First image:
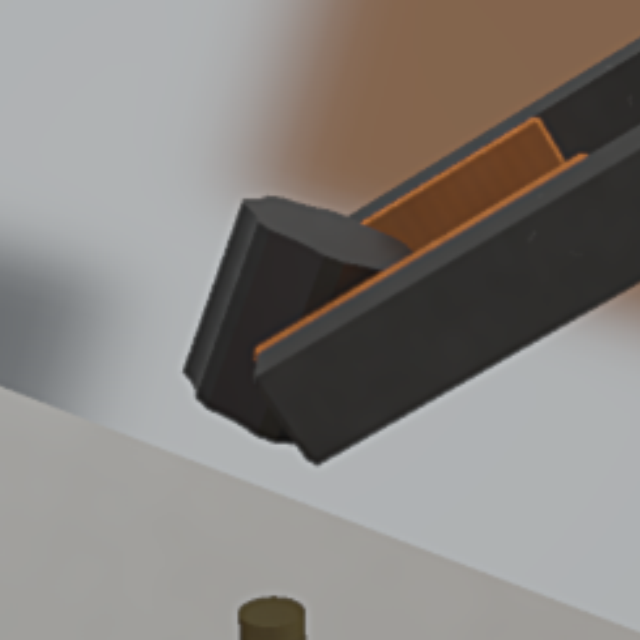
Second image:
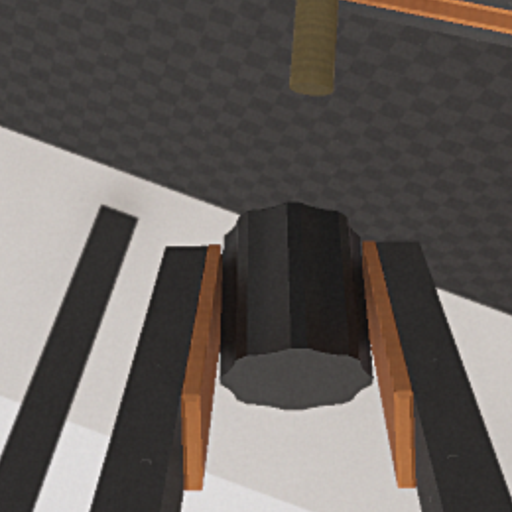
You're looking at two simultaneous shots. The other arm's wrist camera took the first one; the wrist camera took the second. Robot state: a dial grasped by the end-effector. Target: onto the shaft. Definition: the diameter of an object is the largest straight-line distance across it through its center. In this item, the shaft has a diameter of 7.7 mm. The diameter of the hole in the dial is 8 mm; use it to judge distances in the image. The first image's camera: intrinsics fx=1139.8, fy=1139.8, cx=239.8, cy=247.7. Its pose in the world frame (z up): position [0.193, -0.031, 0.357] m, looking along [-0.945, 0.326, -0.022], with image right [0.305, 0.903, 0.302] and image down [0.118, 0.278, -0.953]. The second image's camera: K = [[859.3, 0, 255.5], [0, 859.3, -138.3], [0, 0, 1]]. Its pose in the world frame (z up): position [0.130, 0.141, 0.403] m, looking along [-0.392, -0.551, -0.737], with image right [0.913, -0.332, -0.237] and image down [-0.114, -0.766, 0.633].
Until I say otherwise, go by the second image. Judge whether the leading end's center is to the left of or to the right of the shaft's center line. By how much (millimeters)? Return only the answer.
1.5 mm left
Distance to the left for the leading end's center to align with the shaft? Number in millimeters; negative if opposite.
-1.5
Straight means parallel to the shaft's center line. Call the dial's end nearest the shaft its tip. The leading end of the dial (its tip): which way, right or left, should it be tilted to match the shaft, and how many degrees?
Right, 6°
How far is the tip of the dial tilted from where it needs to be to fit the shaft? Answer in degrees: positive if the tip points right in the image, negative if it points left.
-6°
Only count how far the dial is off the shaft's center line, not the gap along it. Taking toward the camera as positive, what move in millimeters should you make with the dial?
-1.0 mm
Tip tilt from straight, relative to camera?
22° away from the camera.
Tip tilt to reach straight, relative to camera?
22° toward the camera.
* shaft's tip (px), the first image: [271, 611]
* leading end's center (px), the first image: [272, 403]
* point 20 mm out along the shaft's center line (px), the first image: [264, 441]
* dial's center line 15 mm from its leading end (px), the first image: [318, 282]
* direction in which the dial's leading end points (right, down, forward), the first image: [-0.32, 0.91, 0.26]
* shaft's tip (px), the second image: [311, 89]
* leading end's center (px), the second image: [291, 237]
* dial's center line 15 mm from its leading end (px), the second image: [294, 337]
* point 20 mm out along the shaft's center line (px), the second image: [302, 212]
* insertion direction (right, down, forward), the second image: [0.10, -0.87, 0.49]
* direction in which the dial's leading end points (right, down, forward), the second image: [0.00, -0.62, 0.78]
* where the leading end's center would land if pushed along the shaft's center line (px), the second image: [302, 87]
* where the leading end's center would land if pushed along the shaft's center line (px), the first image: [280, 605]
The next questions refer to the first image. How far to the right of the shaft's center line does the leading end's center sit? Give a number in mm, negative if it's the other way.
1.1
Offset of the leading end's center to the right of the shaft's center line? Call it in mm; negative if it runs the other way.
1.1
